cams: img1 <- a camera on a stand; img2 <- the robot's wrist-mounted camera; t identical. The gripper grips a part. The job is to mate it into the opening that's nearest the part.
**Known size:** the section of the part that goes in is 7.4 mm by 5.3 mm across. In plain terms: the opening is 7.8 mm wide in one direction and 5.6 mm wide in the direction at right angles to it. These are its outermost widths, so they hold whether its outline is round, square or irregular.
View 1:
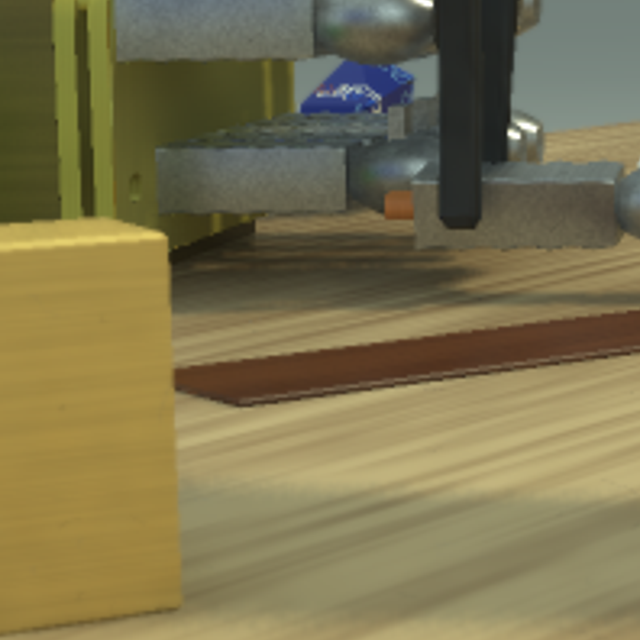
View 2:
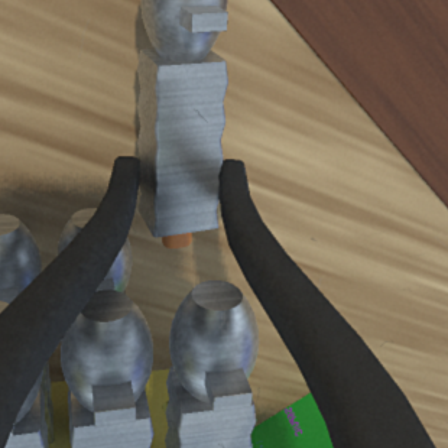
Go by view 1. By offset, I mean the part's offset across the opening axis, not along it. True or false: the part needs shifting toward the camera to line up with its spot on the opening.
True
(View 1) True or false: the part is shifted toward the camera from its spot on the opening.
False
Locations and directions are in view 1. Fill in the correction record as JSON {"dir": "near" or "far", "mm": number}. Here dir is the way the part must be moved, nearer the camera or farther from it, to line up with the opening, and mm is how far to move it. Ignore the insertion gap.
{"dir": "near", "mm": 0.9}
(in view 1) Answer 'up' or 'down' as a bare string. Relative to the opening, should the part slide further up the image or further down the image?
up
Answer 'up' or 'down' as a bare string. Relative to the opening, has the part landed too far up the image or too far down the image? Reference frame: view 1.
down
